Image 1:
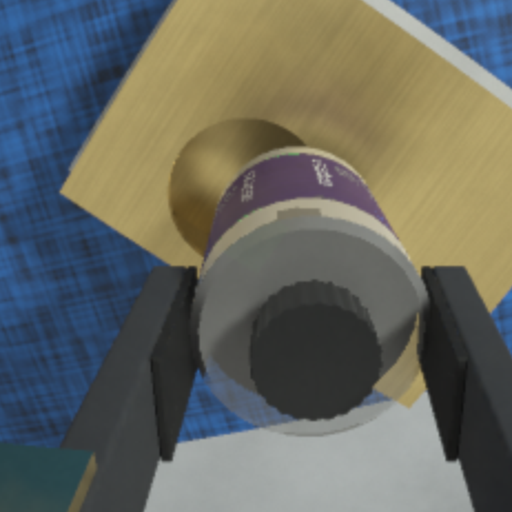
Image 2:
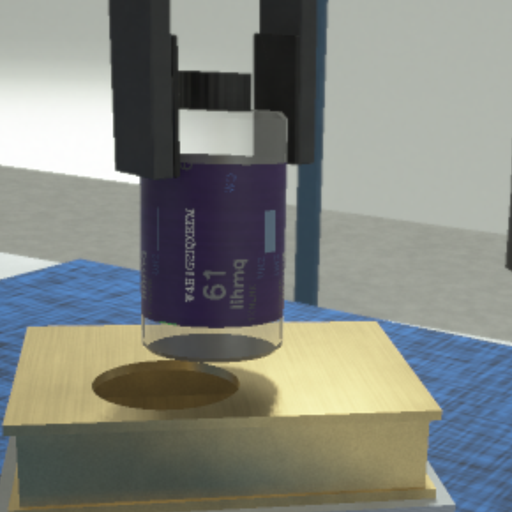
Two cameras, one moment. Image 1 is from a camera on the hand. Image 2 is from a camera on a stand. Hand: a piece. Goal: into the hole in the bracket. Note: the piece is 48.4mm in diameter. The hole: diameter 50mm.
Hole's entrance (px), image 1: (246, 196)
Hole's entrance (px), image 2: (166, 383)
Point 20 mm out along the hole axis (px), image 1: (240, 217)
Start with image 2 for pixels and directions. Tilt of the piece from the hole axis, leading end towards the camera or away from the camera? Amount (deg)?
4.8° towards
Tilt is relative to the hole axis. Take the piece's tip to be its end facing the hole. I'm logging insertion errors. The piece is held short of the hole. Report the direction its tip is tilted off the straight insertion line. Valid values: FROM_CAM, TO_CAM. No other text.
TO_CAM
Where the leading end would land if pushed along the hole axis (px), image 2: (212, 378)
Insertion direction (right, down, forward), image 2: [-0.05, 0.95, 0.31]
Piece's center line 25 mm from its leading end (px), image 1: (300, 251)
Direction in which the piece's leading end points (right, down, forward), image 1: [-0.06, -0.18, 0.98]
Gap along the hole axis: 11.4 mm
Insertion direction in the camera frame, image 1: [0.00, -0.24, 0.97]
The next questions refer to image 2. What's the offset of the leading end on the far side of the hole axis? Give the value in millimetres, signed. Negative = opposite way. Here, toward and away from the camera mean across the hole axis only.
5.2
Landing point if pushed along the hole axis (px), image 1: (297, 213)
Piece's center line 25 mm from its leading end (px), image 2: (213, 276)
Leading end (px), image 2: (212, 347)
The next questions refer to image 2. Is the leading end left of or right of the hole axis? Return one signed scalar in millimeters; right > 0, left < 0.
15.7
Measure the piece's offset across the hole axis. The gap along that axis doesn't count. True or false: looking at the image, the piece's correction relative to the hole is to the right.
False
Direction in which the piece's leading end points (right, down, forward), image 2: [-0.04, 0.97, 0.23]
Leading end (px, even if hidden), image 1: (296, 226)
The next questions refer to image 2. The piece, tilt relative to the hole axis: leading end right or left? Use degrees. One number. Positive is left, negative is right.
0.3
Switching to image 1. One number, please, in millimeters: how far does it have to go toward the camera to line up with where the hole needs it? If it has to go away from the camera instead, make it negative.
+2.9 mm
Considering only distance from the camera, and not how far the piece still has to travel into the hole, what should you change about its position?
Move it closer to the camera
